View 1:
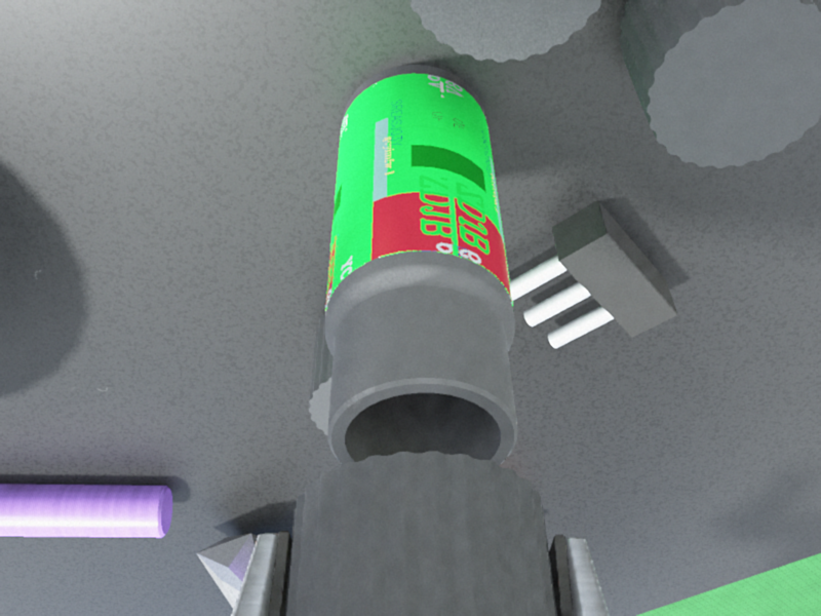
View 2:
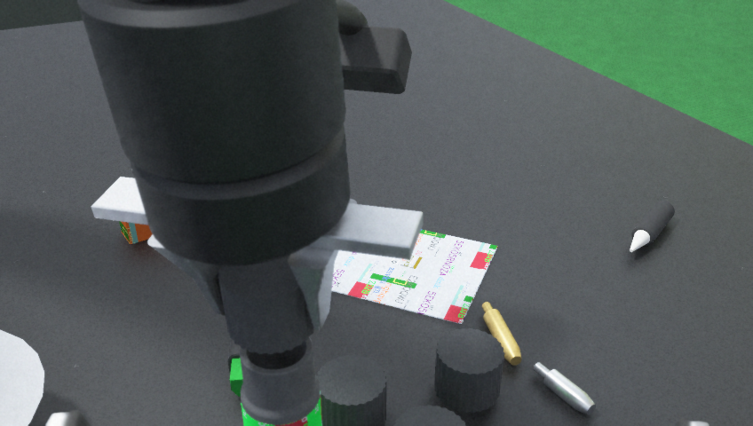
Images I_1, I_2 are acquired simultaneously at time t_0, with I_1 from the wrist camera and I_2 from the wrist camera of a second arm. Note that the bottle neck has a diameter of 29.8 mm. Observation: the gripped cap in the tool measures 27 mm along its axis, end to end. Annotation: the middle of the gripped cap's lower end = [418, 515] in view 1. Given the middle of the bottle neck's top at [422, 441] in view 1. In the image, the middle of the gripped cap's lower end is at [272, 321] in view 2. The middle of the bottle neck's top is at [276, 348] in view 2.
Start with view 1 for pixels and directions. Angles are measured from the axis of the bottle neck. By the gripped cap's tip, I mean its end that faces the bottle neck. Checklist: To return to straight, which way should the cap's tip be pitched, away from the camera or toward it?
The tip should be pitched 3° away from the camera.
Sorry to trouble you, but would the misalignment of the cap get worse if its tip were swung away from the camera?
No
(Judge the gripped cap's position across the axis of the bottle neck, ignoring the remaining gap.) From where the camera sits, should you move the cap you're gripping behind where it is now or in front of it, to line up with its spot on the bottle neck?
Behind
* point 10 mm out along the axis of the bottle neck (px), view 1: [424, 497]
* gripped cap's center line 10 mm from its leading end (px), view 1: [420, 583]
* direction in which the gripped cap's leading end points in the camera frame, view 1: [-0.02, -0.75, 0.66]
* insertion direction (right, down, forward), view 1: [-0.02, -0.71, 0.70]
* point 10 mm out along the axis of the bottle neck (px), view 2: [275, 329]
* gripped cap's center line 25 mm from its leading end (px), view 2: [266, 272]
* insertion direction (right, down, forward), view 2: [0.00, 0.86, 0.52]
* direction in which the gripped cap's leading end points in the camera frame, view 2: [0.02, 0.83, 0.56]
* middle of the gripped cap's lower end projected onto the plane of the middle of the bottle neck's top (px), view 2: [275, 347]
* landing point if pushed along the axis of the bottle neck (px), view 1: [417, 439]
